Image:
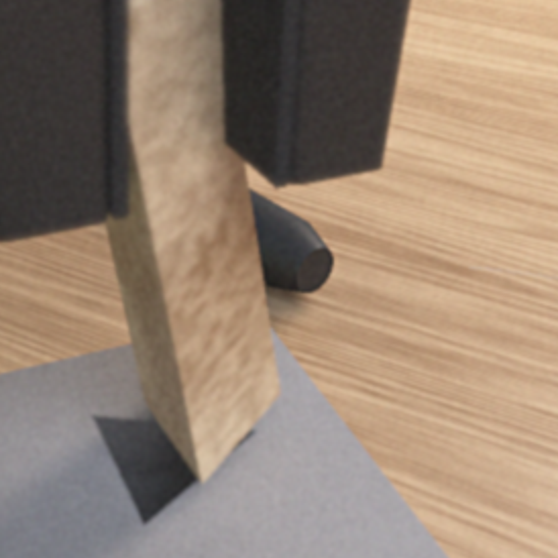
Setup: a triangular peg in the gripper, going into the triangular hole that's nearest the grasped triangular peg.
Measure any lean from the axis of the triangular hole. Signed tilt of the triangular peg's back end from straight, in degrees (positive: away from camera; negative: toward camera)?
-2°
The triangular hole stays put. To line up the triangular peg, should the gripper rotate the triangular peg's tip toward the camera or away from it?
Rotate the tip 2° toward the camera.
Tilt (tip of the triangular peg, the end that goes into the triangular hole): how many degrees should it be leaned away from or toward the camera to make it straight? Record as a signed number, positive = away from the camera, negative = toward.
-2°
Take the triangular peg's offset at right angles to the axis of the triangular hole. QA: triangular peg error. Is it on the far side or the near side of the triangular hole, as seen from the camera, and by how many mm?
Far side, 2.4 mm
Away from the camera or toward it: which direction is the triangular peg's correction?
Toward the camera.
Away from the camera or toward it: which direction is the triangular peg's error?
Away from the camera.
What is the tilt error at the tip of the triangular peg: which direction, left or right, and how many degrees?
Right, 7°
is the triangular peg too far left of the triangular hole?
no
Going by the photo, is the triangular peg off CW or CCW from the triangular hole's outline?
It's off 4° CCW.
